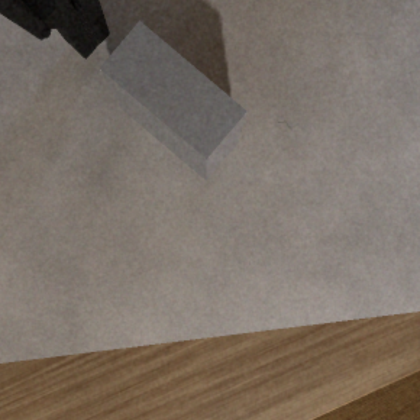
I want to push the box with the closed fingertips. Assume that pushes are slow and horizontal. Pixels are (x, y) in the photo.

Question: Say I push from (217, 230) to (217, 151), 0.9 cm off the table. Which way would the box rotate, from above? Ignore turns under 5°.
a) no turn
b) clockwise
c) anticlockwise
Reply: c
